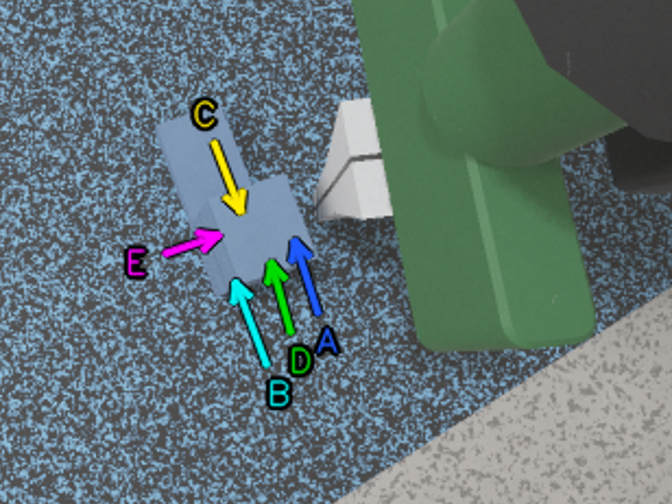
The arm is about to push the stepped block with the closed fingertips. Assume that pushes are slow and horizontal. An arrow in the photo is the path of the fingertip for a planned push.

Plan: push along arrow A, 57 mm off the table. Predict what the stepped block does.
It slides, and turns counterclockwise by about 10° (seen from above).
